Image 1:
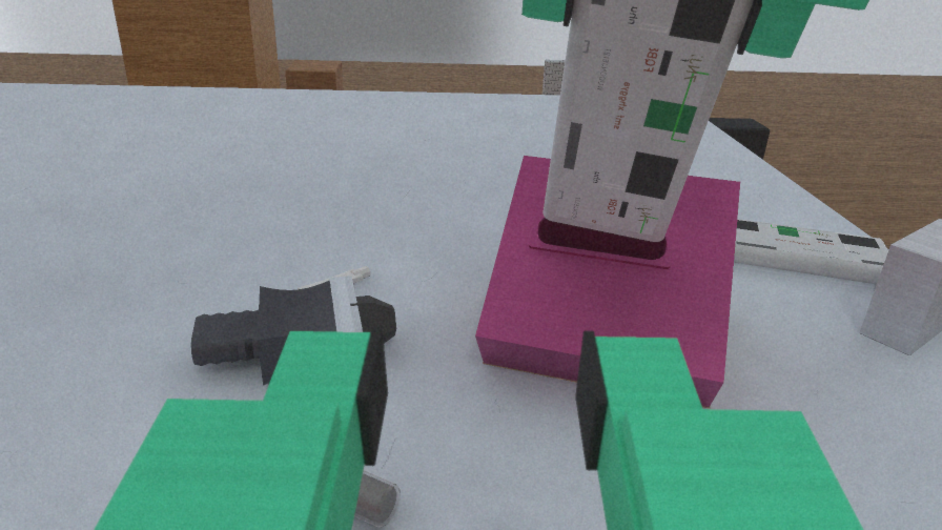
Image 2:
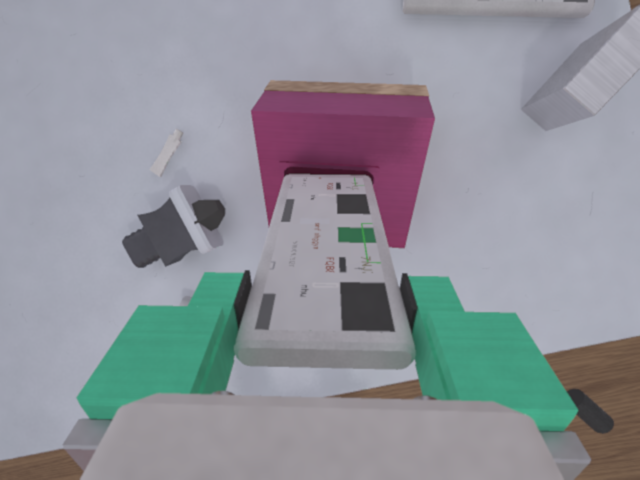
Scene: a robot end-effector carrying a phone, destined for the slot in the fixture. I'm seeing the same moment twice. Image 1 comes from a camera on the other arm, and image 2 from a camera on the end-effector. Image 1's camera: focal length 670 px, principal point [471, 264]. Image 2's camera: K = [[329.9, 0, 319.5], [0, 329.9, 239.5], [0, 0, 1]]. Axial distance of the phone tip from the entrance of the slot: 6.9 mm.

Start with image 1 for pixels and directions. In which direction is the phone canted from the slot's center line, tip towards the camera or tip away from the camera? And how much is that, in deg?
9° towards

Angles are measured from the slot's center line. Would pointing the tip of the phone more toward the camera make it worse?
Yes

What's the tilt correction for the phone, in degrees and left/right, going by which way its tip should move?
7° right

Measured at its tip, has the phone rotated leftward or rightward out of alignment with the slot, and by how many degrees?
Leftward, 7°

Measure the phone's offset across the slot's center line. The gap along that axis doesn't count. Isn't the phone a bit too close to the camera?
No

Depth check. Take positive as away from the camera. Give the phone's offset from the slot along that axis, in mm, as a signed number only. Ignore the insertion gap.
+2
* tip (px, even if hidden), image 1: [602, 223]
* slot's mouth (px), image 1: [601, 236]
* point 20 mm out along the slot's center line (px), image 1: [603, 210]
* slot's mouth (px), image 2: [328, 179]
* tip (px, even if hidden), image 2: [327, 182]
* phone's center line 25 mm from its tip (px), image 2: [326, 202]
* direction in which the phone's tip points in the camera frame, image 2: [0.02, -0.55, 0.83]
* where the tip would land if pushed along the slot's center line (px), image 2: [328, 176]
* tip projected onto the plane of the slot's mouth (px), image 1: [602, 232]

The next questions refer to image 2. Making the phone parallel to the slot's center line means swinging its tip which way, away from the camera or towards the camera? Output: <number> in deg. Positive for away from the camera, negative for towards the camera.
-11

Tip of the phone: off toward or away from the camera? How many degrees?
Away, 11°
